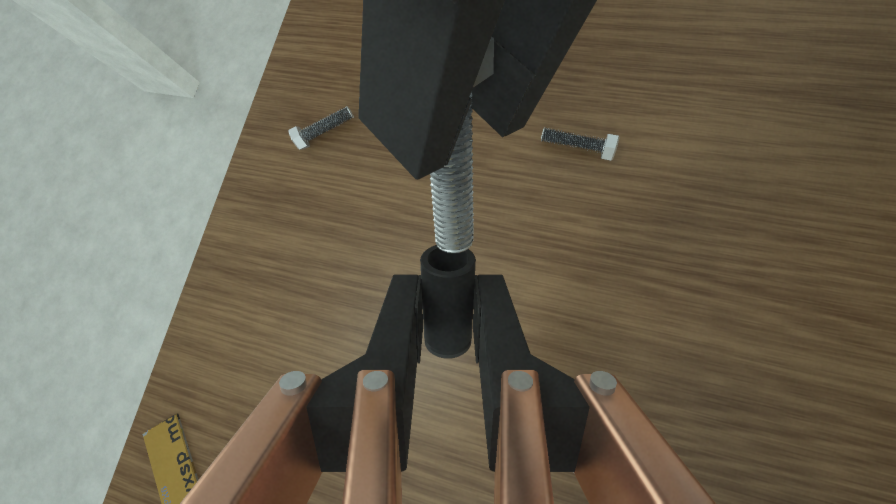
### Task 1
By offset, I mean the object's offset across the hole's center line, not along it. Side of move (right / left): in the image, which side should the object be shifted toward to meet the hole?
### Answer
Left

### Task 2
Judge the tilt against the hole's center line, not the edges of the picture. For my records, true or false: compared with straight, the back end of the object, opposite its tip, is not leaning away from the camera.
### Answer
True

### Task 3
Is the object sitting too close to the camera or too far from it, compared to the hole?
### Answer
Too close

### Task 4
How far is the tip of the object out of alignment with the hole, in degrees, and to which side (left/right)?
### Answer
3 degrees, right

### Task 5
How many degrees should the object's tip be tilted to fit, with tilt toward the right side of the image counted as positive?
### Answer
-3°

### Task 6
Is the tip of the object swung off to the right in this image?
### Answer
Yes.
